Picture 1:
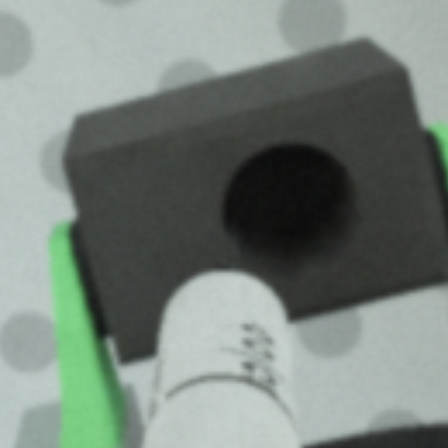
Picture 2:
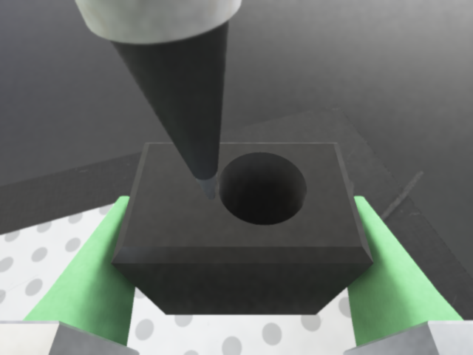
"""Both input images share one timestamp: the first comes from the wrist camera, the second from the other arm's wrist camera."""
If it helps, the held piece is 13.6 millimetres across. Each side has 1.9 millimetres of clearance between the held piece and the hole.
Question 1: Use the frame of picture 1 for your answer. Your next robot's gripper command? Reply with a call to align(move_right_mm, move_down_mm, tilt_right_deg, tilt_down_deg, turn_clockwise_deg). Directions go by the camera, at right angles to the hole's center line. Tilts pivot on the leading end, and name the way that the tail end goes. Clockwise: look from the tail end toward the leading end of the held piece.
align(8.1, -6.7, 3, -1, 0)
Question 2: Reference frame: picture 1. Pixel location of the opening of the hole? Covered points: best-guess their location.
(291, 211)
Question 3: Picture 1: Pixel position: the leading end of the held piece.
(226, 266)
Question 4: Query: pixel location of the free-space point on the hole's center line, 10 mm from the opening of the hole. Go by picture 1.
(297, 226)
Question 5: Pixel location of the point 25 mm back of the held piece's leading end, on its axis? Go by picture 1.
(225, 316)
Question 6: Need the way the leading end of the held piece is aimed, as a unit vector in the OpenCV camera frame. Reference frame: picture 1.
[0.10, -0.24, 0.97]
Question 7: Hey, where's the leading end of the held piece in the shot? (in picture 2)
(211, 196)
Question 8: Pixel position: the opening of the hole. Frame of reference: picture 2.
(262, 185)
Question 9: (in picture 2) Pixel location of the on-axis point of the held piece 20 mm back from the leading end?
(190, 109)
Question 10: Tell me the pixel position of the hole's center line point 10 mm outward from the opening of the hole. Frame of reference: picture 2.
(266, 151)
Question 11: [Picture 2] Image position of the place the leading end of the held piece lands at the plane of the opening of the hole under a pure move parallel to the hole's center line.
(212, 203)
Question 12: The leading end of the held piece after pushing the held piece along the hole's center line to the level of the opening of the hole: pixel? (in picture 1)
(225, 262)
